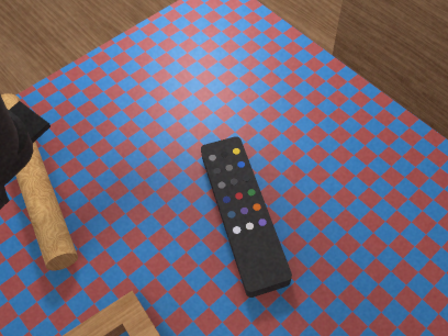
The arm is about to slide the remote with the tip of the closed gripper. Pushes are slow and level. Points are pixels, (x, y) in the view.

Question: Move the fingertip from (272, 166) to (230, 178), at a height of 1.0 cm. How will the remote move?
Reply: It slides, and turns counterclockwise by about 15° (seen from above).

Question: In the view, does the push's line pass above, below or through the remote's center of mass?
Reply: Above it
